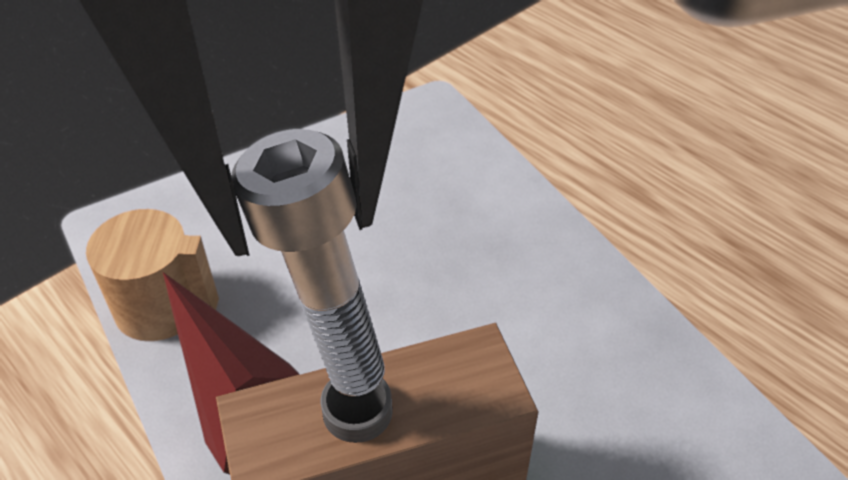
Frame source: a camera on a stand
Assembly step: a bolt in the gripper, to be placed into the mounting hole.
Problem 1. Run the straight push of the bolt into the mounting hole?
No. Swing the bolt's top 8° right and 3° towards the camera, pivoting on its lower end. Move the bolt 1 mm left. Then push it straight in.
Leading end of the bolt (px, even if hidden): [358, 373]
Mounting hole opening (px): [356, 397]
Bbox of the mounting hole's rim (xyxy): [326, 372, 385, 424]
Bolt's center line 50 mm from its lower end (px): [315, 249]
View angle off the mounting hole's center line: 32°
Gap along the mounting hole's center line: 12 mm
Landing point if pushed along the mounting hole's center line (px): [360, 395]
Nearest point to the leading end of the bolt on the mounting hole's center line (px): [353, 375]
